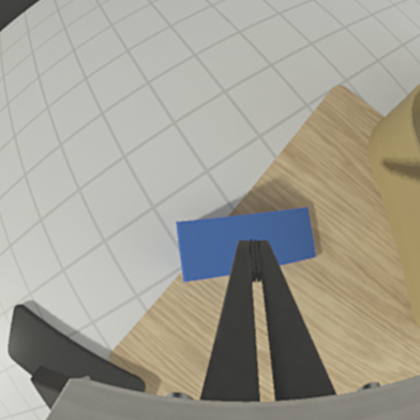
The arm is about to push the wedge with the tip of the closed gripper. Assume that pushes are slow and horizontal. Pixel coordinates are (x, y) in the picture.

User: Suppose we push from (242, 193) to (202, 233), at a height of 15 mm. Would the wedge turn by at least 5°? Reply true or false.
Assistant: true
